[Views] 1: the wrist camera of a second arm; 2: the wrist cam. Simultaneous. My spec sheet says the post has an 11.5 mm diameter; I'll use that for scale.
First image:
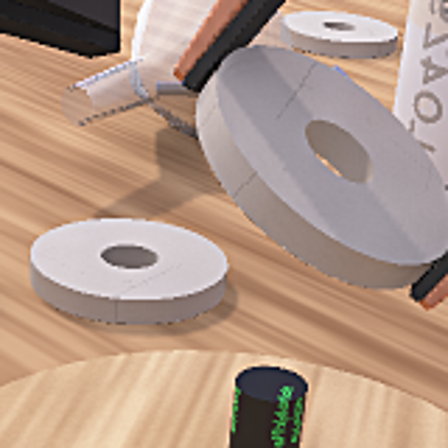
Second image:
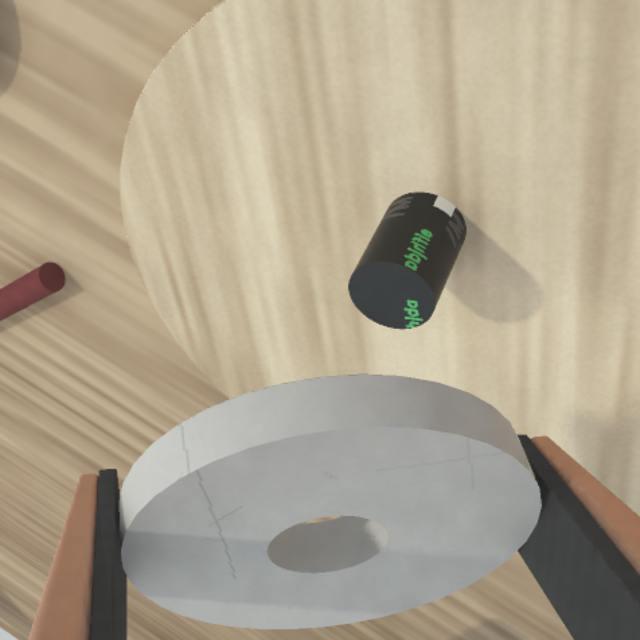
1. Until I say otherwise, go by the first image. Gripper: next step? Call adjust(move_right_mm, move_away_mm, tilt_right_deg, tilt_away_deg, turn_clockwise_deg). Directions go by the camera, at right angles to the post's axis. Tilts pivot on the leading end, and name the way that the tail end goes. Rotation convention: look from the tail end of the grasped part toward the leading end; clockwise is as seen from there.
adjust(-3.0, -1.1, -29, 14, 0)
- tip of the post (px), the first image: (271, 383)
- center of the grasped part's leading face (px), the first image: (316, 178)
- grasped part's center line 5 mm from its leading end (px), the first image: (337, 155)
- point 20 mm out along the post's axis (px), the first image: (285, 267)
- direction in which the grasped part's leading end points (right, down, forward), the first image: [-0.53, 0.56, 0.64]
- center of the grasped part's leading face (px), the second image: (316, 494)
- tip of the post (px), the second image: (390, 296)
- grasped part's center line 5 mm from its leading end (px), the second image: (325, 538)
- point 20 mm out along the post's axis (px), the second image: (338, 403)
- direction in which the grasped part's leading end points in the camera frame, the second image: [-0.05, -0.73, 0.68]
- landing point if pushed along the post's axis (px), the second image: (411, 291)
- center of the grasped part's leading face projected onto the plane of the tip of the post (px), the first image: (290, 382)

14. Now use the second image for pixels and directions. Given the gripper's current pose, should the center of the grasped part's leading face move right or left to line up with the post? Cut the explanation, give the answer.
left

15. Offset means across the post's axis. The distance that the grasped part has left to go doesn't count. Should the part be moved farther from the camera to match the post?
Yes

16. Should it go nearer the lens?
No
